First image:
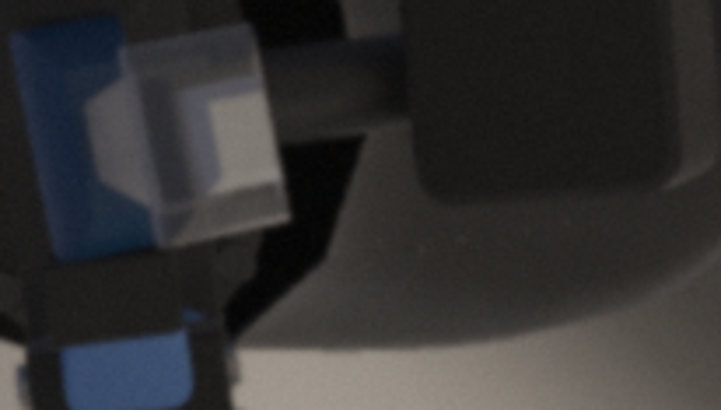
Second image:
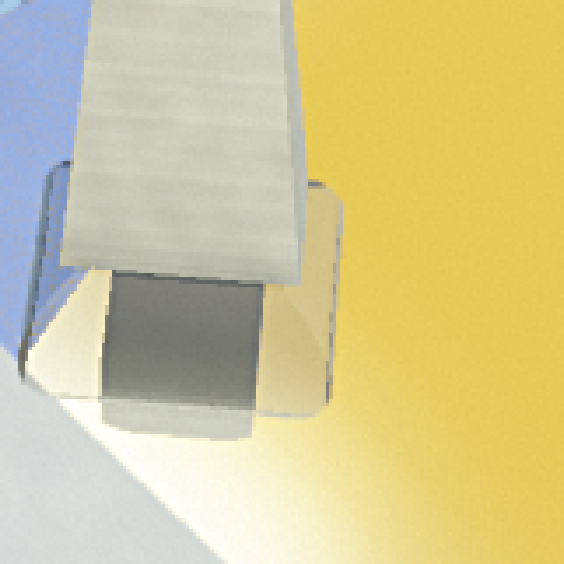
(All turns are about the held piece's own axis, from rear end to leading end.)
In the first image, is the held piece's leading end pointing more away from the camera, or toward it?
toward
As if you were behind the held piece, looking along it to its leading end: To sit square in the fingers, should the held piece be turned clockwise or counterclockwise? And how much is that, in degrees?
4° counterclockwise
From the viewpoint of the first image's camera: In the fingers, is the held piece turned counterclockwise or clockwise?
counterclockwise
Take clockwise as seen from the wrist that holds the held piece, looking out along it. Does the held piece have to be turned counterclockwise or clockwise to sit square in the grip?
counterclockwise
